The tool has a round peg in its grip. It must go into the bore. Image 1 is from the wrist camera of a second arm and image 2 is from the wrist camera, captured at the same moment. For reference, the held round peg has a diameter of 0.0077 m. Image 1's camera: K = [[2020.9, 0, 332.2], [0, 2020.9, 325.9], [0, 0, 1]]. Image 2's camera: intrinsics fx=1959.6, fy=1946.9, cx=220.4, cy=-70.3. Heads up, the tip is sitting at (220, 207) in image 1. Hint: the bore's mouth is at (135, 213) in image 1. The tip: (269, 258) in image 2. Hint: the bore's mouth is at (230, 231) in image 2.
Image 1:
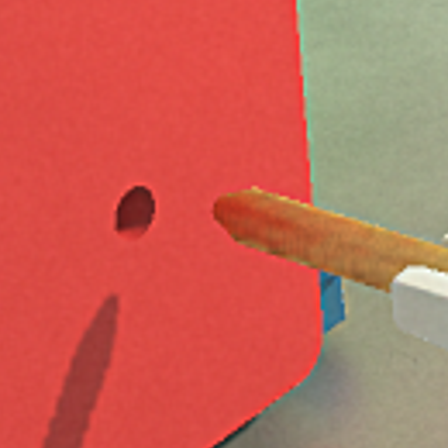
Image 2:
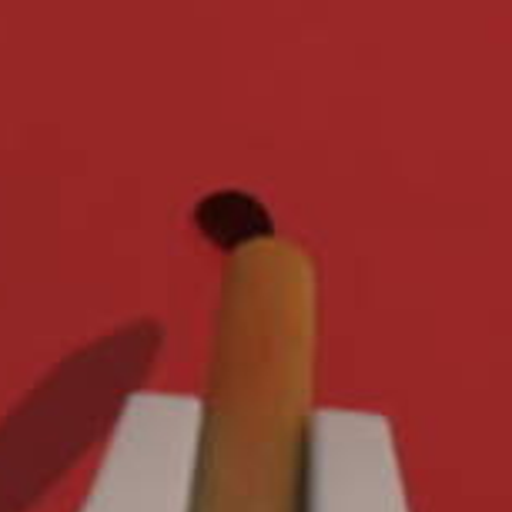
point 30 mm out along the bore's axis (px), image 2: (189, 360)
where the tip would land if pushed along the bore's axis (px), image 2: (280, 213)
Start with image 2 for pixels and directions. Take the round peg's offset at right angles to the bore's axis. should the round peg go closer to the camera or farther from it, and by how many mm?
farther from the camera, 3 mm
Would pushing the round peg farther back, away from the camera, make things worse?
No
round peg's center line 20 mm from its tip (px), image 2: (260, 362)
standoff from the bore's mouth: 12 mm
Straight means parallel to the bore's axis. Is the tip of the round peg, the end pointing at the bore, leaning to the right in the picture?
No
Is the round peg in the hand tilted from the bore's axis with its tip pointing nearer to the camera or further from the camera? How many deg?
1.8° nearer
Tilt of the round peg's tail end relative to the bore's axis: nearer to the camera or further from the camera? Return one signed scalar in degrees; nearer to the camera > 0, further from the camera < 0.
-1.8
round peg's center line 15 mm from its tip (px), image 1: (311, 236)
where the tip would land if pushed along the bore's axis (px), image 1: (154, 186)
